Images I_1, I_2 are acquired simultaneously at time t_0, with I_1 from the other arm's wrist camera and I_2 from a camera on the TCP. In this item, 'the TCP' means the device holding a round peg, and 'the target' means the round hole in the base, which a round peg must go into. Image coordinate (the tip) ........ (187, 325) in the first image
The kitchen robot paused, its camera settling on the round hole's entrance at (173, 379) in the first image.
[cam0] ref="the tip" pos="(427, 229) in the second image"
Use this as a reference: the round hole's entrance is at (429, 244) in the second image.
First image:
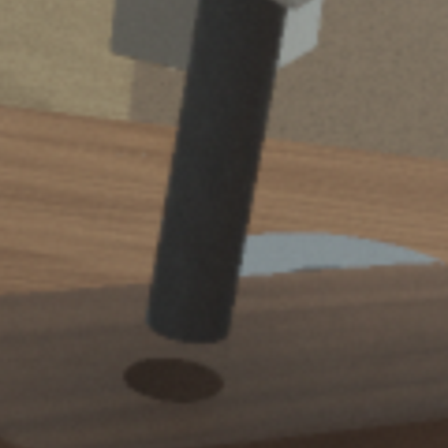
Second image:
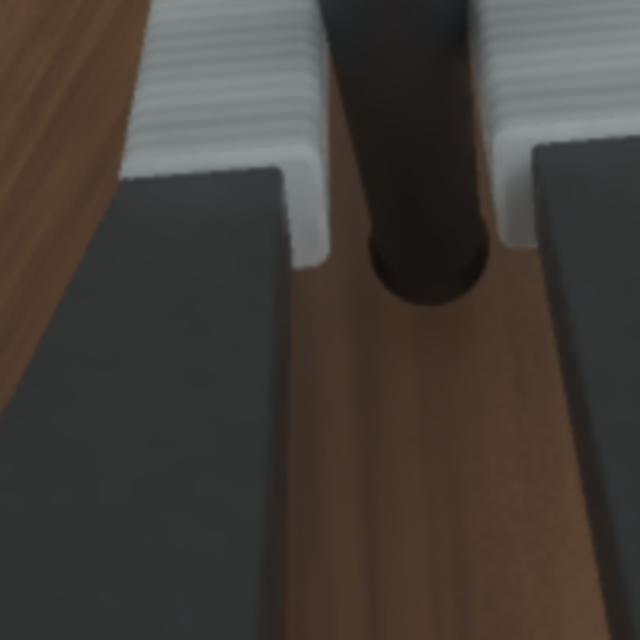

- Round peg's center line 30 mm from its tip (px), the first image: (231, 69)
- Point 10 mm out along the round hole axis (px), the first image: (182, 297)
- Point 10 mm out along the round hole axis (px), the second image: (425, 204)
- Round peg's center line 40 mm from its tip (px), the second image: (402, 58)
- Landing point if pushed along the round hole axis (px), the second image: (429, 254)
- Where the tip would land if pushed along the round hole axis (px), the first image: (181, 378)
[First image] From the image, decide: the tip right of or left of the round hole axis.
Right
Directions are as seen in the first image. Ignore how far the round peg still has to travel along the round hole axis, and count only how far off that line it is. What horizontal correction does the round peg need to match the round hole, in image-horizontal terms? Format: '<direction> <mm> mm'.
left 1 mm
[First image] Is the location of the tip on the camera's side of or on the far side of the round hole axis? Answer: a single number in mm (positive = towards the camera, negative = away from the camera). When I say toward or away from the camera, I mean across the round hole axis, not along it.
0
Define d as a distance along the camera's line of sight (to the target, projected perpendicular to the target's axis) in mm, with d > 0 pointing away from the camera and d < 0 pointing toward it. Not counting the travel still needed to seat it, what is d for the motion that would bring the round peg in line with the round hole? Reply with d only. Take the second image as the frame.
1
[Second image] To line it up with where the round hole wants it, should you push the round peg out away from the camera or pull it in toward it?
Push out
